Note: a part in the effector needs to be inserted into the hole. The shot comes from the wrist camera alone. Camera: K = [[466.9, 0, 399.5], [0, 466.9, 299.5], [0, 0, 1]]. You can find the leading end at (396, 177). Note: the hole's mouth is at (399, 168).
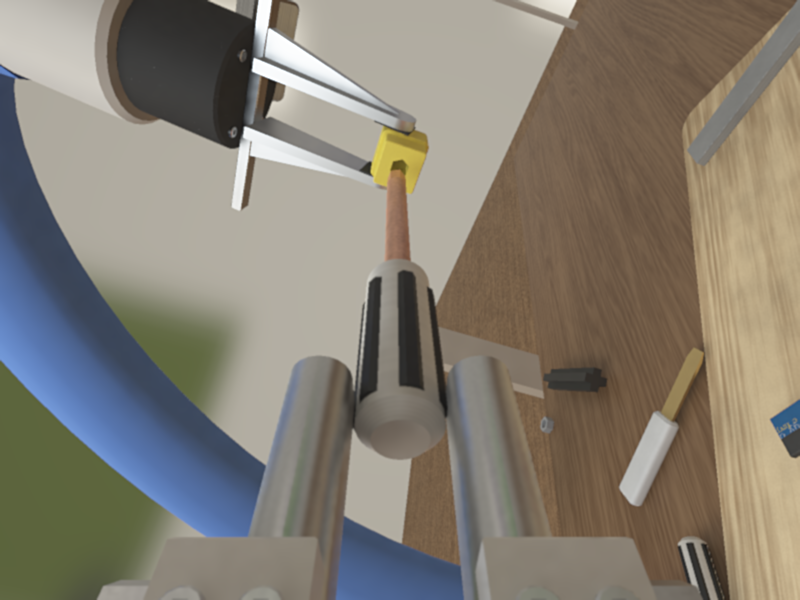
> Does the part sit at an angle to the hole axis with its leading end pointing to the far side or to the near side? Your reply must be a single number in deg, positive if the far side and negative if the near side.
3
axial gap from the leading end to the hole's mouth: 11 mm
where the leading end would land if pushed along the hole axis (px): (396, 168)

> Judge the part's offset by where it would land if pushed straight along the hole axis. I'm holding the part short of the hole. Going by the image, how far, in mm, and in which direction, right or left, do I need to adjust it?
1 mm, right
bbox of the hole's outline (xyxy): [390, 159, 408, 177]
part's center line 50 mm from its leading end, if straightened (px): (395, 235)
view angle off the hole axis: 21°
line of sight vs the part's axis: 19°
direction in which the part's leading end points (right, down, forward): [-0.01, -0.56, 0.83]
